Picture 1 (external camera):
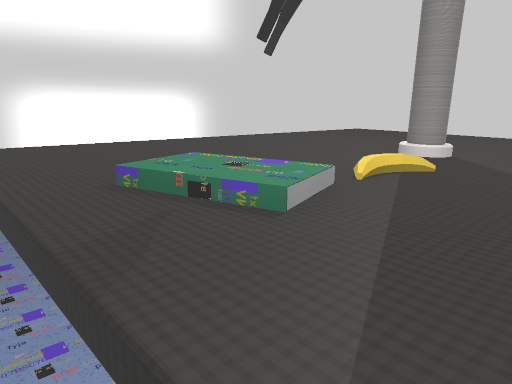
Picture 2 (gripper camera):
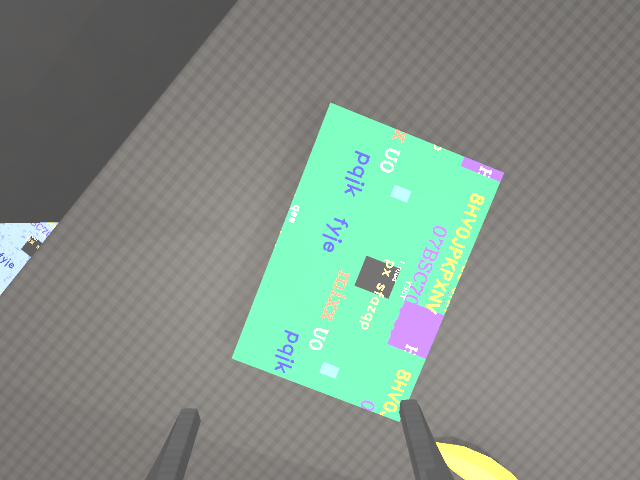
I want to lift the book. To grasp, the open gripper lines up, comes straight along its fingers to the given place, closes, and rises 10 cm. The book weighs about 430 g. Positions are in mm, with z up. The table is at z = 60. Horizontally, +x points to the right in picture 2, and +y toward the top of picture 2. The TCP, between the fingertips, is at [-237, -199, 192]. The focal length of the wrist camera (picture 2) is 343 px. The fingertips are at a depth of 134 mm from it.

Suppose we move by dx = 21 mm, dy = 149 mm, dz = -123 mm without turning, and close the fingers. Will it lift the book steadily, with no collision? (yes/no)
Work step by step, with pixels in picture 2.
Open fingertips: [282, 117] and [390, 112]
Their height above the table: 9 mm
Way in: clear.
The fingers overlap it by 15 mm from their tips.
They meet a corner or a slope.
That's too steep for friction to hold.
Answer: no
